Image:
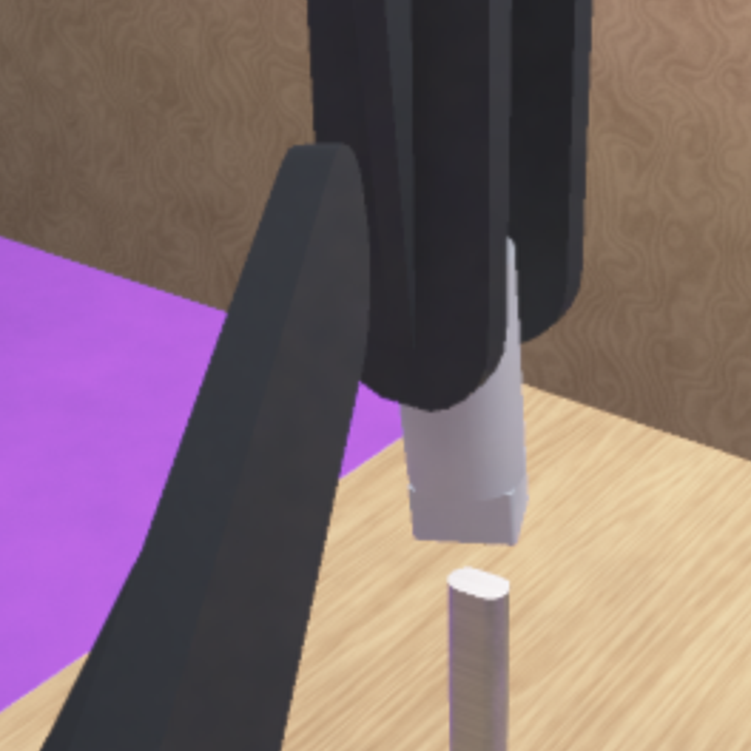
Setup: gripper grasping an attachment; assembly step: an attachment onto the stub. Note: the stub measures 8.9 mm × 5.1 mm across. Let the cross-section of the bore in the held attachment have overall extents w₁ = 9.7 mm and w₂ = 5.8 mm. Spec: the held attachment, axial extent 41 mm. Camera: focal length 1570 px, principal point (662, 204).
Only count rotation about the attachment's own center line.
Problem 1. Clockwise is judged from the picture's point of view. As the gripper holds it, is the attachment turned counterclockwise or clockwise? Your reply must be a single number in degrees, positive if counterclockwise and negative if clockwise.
19
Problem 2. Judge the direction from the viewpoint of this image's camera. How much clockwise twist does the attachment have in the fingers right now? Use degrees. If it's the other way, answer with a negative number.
-19
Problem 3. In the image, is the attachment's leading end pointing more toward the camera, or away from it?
away
